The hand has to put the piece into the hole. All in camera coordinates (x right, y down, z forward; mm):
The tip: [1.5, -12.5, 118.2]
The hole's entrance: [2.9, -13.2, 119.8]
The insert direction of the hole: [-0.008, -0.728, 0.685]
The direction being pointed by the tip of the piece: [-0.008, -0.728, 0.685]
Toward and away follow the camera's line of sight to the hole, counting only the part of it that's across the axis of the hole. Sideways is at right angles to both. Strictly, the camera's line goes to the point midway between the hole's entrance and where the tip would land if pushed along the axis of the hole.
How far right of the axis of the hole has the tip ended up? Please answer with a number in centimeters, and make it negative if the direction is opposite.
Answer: -0.13
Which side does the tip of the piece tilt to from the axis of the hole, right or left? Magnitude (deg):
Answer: 0.0°
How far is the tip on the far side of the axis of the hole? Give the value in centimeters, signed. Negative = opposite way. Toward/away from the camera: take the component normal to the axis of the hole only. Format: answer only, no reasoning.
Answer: -0.07
